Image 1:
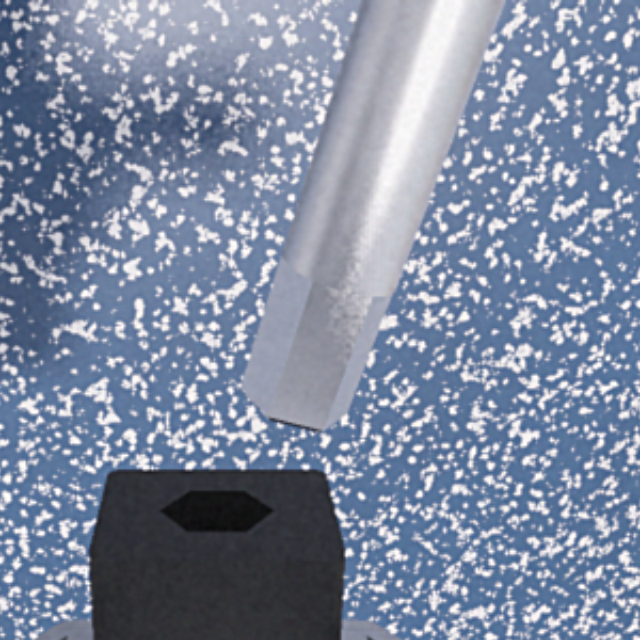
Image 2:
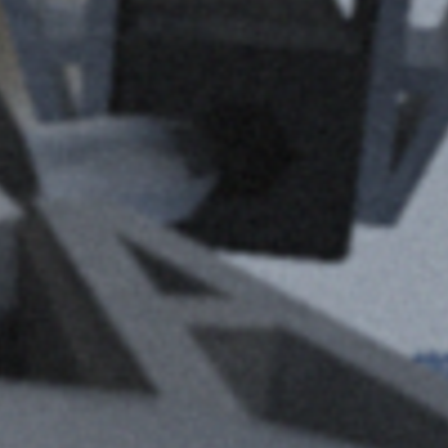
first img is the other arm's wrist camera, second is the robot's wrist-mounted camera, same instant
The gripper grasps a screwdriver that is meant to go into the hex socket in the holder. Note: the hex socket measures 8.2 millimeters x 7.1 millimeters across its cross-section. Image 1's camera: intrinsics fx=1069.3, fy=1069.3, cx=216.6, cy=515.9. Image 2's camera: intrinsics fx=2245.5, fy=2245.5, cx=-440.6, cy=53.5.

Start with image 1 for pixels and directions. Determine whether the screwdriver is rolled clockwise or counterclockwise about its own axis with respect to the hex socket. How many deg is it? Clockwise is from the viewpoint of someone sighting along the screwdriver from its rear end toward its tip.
0°

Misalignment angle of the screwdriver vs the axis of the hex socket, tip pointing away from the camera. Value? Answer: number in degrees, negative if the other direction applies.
8

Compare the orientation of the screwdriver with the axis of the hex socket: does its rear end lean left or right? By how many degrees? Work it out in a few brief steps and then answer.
Tip at (291, 406)
20 mm back along its center line: (394, 109)
If it were straight, that would be at (301, 90)
The difference has a component of 90.6 px right
At about 16.98 px/mm, that's 90.6 / 16.98 = 5.3 mm
Its rear end leans asin(5.3 / 20) = 15° that way, so its tip points left
So: Right, 15°
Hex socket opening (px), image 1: (217, 510)
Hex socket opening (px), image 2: (239, 149)
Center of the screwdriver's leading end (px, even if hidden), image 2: (167, 166)
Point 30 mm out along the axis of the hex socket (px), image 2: (255, 258)
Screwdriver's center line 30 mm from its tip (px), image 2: (36, 191)
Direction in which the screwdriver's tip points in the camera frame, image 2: [0.49, -0.01, 0.87]
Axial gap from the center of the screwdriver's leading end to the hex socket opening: 7.7 mm
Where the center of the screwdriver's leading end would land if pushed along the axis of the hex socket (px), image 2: (167, 142)
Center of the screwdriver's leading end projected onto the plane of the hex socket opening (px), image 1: (288, 510)
